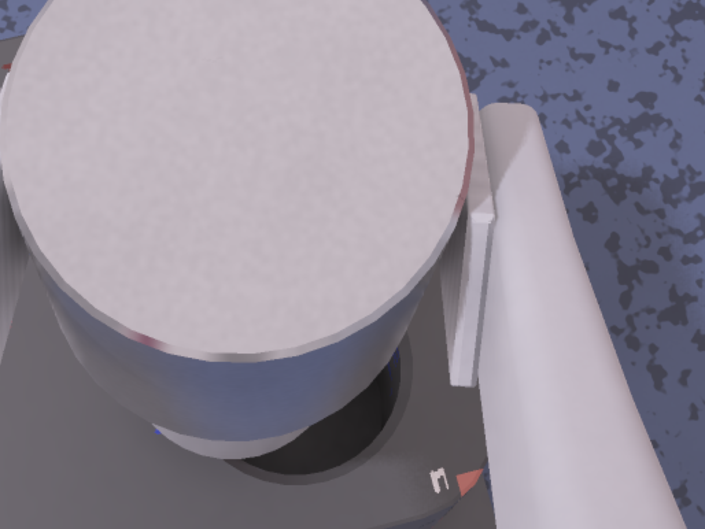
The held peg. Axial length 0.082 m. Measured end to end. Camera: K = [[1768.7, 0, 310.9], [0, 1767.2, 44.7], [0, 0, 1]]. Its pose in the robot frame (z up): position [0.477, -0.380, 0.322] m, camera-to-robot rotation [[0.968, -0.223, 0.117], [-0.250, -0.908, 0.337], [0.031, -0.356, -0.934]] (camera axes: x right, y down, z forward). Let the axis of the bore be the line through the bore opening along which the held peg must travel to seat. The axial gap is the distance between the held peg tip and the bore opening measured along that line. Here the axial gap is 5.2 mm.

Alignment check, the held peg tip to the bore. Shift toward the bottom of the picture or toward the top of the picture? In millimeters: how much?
Down, 0.4 mm

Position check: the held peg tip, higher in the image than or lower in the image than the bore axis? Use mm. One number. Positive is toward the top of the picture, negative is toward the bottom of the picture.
0.4

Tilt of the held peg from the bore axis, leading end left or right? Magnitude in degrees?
Left, 1 degree

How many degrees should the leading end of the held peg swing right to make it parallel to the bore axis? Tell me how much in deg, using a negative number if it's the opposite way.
1

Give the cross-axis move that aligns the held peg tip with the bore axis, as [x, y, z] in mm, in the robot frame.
[6.9, -2.2, 0.0]

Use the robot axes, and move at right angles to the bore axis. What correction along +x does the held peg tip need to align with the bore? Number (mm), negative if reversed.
6.9

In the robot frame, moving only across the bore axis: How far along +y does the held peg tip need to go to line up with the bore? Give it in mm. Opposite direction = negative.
-2.2

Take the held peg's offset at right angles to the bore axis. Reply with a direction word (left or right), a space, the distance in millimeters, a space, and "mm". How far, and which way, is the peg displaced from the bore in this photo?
left 7.3 mm

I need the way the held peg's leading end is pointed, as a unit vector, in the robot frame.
[-0.02, 0.00, -1.00]

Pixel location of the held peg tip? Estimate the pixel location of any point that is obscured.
(232, 353)

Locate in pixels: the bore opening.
(296, 365)

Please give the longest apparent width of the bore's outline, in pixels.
212 px

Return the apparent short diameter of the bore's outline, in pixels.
210 px

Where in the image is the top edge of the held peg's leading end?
(233, 266)

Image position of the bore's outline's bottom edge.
(295, 473)

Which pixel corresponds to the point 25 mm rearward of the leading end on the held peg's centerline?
(233, 304)

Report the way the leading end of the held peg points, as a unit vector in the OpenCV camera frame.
[-0.05, 0.36, 0.93]

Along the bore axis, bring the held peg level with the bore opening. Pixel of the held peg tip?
(232, 362)

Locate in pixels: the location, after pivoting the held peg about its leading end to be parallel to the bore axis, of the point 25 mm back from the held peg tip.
(229, 304)

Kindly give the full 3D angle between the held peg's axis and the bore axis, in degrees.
1 degree
